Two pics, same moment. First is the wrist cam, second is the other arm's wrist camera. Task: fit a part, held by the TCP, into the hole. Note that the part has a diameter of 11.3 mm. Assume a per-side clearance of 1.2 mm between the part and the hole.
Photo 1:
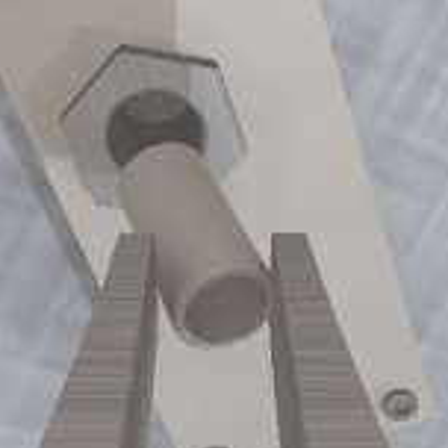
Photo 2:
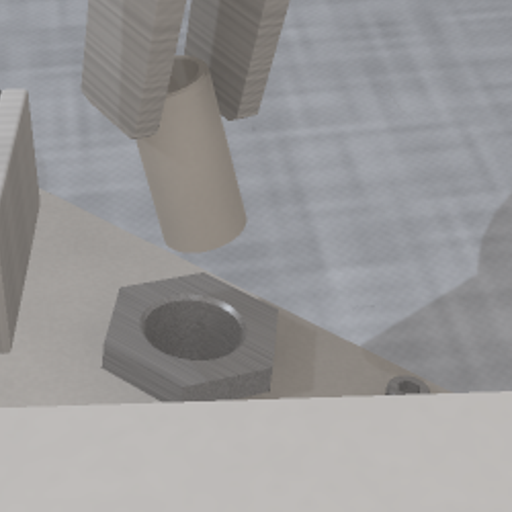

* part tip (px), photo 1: x=163, y=182
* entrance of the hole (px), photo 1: x=155, y=139
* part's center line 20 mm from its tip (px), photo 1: x=217, y=290
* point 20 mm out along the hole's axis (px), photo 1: x=155, y=204
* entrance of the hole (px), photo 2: x=193, y=326
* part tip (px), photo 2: x=205, y=227
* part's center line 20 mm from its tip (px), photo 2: x=169, y=96
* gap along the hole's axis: 17 mm
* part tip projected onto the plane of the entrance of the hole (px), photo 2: x=193, y=333
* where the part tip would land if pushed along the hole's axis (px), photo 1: x=161, y=130

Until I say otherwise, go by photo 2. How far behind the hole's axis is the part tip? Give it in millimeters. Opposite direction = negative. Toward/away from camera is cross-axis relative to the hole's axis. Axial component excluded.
-2

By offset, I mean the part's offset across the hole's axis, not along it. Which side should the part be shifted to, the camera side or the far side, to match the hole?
The far side, 2 mm.

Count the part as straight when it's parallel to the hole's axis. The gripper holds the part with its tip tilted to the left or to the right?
The tip is tilted to the right.

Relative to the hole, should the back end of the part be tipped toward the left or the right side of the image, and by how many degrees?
Toward the right side, 18 degrees

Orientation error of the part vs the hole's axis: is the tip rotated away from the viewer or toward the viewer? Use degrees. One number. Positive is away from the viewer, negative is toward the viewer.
1

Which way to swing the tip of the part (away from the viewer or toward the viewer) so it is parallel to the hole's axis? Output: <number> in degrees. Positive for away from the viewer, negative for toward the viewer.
-1
